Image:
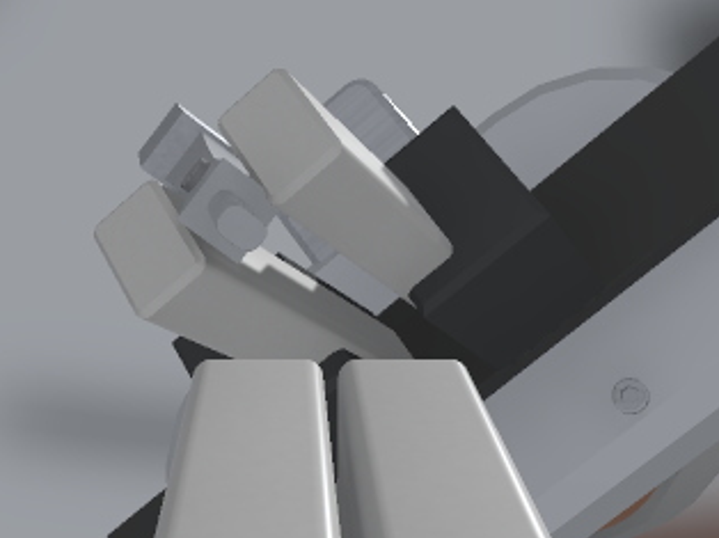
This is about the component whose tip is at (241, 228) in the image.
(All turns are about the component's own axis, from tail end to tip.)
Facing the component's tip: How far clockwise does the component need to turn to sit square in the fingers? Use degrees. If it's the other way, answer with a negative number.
10
